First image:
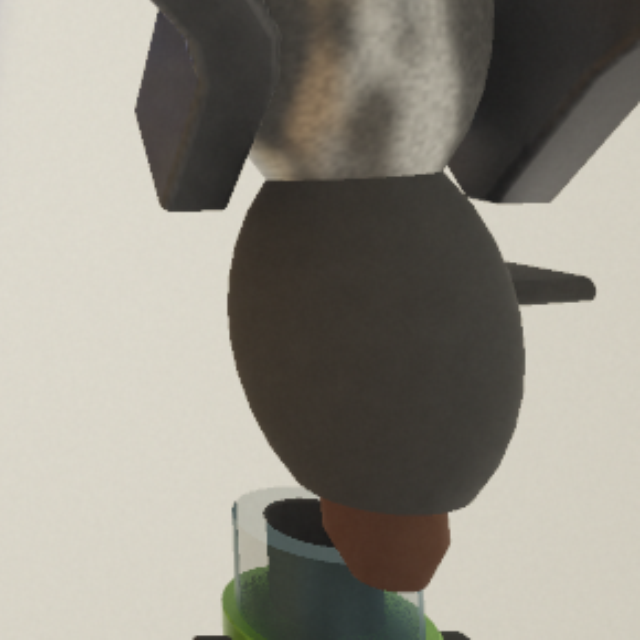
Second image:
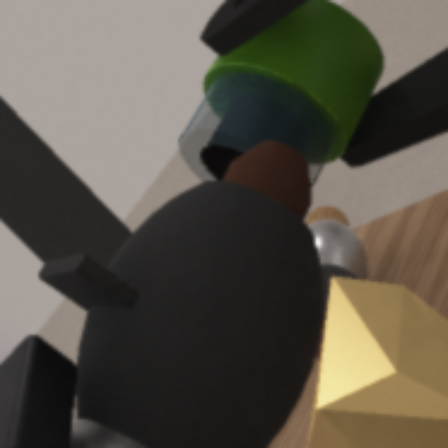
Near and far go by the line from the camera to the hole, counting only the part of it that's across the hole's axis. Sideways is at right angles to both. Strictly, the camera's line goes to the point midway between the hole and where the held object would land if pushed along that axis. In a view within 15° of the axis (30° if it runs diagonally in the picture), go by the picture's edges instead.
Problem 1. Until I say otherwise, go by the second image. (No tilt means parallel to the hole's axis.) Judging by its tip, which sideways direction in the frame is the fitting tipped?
Left
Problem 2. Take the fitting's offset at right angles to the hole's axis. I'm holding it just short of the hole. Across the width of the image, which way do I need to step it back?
To the left.
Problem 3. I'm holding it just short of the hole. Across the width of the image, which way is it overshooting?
To the right.
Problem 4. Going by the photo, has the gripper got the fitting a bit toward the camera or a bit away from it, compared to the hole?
A bit toward the camera, 10.8 mm.
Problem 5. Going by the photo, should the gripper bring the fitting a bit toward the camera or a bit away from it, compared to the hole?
A bit away from the camera, 10.8 mm.
